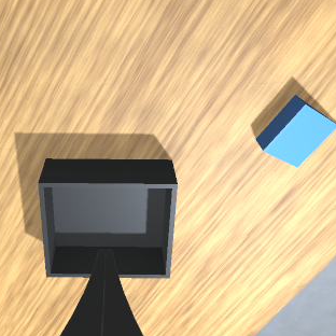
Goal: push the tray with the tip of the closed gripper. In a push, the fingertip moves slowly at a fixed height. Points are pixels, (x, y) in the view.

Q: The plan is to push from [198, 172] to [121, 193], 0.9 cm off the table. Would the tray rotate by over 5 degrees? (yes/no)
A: yes
